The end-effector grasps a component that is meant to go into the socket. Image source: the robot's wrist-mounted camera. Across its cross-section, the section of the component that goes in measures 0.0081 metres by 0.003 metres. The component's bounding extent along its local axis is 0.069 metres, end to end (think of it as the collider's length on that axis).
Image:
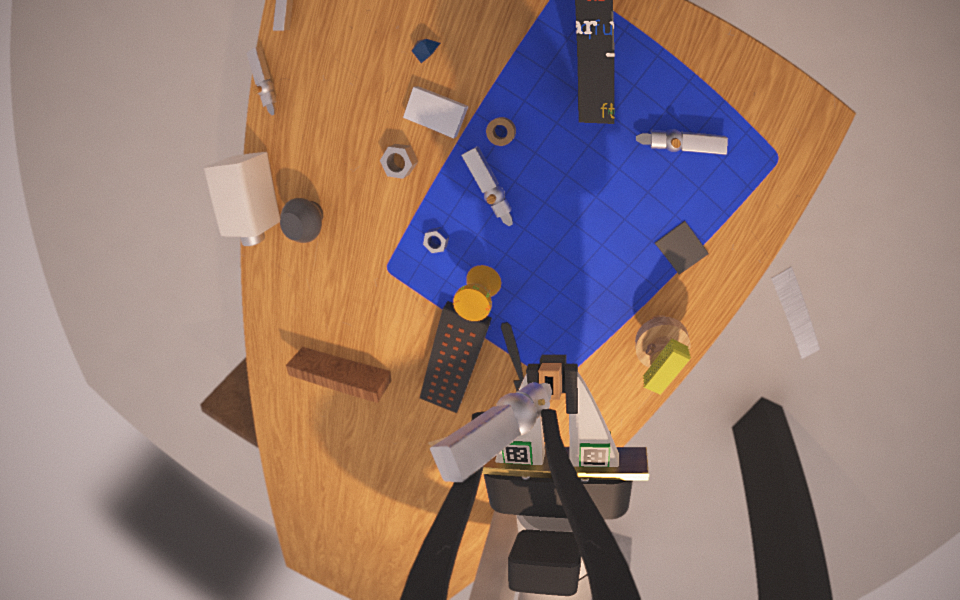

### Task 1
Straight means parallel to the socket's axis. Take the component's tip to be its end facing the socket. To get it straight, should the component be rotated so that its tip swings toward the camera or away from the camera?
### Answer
Away from the camera
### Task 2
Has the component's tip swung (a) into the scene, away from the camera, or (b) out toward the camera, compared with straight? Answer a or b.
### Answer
b
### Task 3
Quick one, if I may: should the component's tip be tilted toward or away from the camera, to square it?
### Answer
Away
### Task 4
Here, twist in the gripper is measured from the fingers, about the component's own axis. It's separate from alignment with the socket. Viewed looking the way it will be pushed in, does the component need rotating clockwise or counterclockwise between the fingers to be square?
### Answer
clockwise
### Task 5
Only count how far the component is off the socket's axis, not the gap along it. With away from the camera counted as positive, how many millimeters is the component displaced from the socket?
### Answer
-3.1 mm
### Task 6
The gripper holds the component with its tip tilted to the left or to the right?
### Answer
The tip is tilted to the right.
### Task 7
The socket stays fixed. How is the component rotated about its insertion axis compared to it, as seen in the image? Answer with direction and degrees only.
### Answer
counterclockwise 18.8 degrees
